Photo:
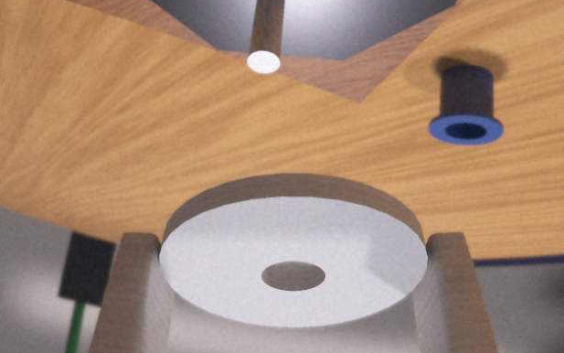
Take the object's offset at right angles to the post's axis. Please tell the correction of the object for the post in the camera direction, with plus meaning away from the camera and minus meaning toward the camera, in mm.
-2 mm
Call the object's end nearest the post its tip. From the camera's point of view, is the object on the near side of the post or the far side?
The far side.
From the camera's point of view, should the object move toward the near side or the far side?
Toward the near side.
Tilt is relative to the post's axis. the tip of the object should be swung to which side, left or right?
right
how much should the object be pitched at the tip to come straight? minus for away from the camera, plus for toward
+10°
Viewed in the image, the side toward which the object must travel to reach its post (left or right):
Left
